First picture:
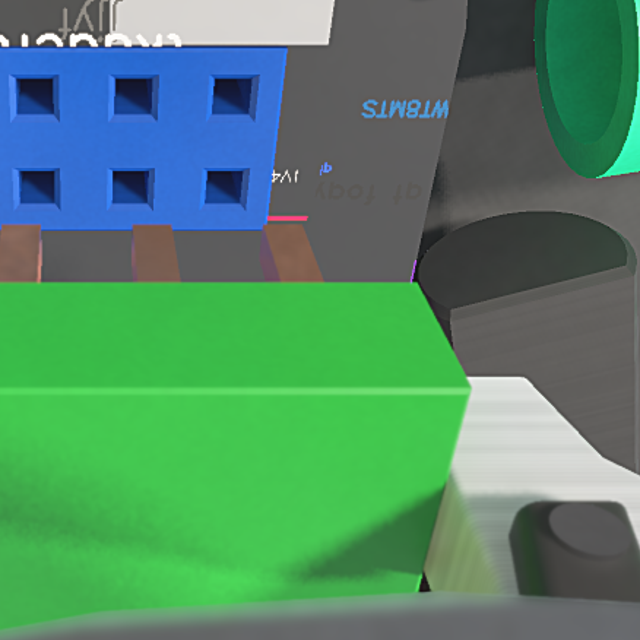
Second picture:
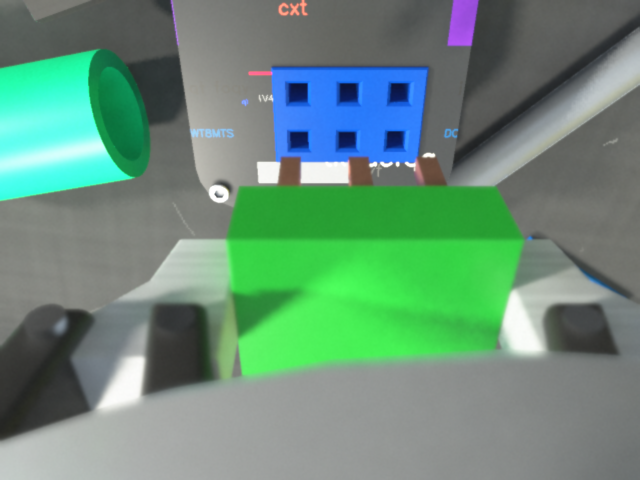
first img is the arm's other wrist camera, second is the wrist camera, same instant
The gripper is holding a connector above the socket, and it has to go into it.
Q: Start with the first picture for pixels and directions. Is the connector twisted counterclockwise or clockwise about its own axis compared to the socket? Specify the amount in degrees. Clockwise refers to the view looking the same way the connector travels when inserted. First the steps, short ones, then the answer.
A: Across its leading end, its midline runs from (5, 297) to (292, 297)
Matched to the socket, that would run from (5, 297) to (292, 297)
So it's rolled about 0°
Final answer: 0°
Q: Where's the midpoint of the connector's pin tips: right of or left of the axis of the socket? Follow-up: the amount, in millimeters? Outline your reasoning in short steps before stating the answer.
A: Leading end at (148, 297), socket at (131, 145)
Gap along the axis ≈ 36.5 mm
Pushed straight in, it lands at (132, 145)
Its miss has a component of 0.6 px right
Scale that way ≈ 8.05 px/mm
Offset = 0.6 / 8.05 = 0.1 mm
Final answer: Right, 0.1 mm
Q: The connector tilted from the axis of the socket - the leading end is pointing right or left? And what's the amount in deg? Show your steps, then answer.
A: Leading end at (148, 297)
30 mm back along its center line: (171, 509)
If it were straight, that would be at (171, 510)
The difference has a component of 0.4 px right
At about 13.76 px/mm, that's 0.4 / 13.76 = 0.0 mm
Its back end leans asin(0.0 / 30) = 0° that way
Final answer: 0°
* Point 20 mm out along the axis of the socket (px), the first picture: (139, 218)
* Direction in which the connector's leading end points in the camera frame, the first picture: [0.00, -0.58, 0.82]
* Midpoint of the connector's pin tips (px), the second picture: (356, 194)
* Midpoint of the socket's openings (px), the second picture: (348, 118)
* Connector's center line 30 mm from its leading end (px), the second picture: (368, 303)
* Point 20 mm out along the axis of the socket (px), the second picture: (352, 155)
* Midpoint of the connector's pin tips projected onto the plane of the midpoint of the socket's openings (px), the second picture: (348, 118)
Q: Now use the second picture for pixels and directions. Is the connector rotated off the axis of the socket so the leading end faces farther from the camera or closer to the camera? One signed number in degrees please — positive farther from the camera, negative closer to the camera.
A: 0
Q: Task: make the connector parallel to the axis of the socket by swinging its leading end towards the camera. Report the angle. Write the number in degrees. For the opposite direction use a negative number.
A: 0
